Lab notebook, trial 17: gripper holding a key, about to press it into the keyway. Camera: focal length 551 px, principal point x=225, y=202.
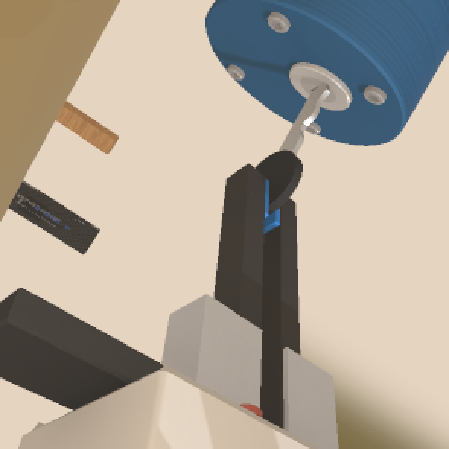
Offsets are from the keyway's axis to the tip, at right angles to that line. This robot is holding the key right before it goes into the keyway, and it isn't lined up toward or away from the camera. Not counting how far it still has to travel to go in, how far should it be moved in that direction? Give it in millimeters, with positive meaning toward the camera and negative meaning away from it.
-6.1 mm

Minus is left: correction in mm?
-1.1 mm

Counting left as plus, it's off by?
-1.1 mm

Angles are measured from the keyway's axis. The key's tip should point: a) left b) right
b

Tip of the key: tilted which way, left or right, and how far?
2° to the left

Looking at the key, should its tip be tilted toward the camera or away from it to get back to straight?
toward
